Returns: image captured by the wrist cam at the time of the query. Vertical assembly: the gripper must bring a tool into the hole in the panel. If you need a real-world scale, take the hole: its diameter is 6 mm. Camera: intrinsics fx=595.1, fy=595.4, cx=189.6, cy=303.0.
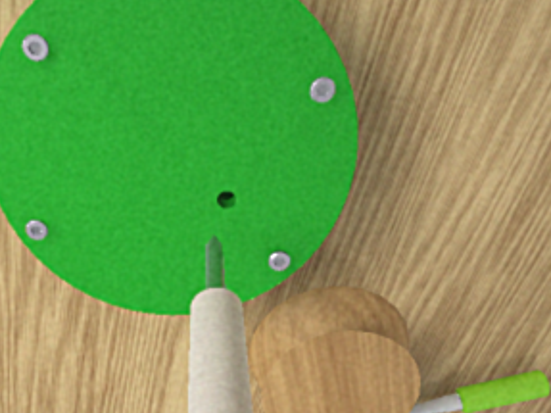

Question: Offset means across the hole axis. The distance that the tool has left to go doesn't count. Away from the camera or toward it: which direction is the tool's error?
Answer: Away from the camera.

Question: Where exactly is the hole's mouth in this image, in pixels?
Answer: (226, 199)

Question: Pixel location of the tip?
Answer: (213, 235)

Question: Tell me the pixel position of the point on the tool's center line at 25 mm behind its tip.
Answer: (215, 282)

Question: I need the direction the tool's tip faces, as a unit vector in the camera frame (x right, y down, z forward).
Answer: [0.02, -0.56, 0.83]

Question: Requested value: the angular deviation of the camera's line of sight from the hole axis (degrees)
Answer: 24

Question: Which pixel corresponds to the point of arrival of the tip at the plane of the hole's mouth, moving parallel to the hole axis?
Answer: (212, 206)

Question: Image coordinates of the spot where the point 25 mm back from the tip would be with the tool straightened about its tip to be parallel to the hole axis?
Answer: (215, 282)
